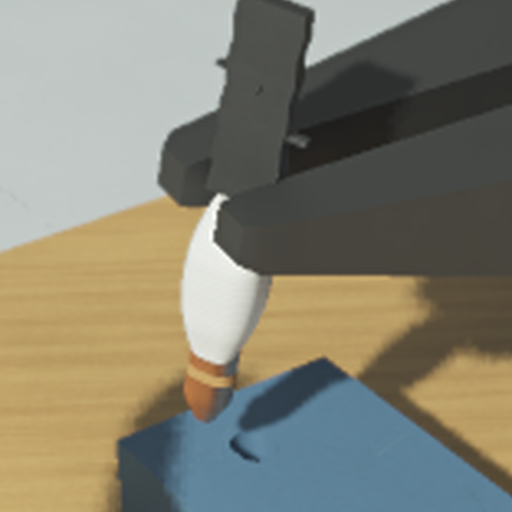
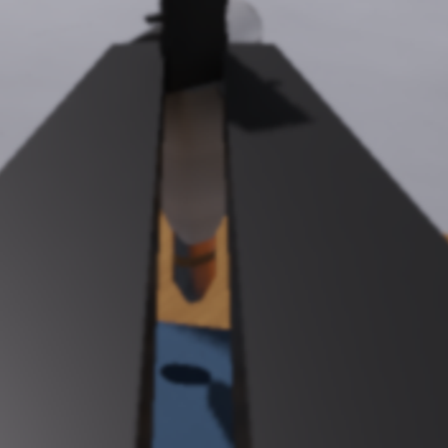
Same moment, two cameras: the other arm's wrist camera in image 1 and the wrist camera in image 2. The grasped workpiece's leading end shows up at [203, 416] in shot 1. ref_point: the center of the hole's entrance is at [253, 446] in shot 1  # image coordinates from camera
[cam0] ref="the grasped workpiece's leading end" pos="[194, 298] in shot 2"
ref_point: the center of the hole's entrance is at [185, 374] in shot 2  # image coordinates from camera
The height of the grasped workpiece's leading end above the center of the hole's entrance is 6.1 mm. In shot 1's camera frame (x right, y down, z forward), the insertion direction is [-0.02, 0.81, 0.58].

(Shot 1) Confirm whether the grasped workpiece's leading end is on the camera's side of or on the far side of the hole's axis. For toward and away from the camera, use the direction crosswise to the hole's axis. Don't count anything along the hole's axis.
Camera's side

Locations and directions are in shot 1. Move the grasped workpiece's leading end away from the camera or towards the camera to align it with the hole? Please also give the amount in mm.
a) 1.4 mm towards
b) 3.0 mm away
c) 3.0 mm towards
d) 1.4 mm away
b

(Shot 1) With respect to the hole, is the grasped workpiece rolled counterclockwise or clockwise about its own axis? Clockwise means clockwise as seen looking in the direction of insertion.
Counterclockwise

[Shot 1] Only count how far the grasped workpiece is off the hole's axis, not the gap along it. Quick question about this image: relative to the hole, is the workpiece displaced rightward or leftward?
It's displaced leftward.

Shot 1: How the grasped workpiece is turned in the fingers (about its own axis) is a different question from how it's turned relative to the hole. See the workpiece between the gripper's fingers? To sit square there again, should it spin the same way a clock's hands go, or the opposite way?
It should spin the same way as a clock's hands, by 30.8°.

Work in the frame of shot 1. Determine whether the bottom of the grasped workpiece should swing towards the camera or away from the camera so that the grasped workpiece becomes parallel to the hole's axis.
Towards

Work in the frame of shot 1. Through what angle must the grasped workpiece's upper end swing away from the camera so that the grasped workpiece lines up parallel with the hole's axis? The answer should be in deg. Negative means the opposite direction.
3.6
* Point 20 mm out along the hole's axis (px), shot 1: [248, 283]
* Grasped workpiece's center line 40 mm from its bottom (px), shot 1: [264, 72]
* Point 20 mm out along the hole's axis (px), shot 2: [213, 207]
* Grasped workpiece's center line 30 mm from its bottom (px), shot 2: [194, 53]
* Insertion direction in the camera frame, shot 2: [-0.14, 0.94, 0.32]
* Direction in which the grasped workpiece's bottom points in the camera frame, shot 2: [0.00, 0.90, 0.43]
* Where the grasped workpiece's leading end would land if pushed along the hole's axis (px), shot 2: [186, 346]
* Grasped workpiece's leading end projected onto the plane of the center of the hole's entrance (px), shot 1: [205, 465]

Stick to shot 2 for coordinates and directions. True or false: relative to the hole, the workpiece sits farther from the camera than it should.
True

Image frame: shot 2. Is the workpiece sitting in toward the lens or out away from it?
out

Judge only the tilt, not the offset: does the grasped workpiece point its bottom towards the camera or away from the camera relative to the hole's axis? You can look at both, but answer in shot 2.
Away

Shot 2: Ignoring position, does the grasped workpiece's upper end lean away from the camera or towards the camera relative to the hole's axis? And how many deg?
Towards, 7.5 degrees
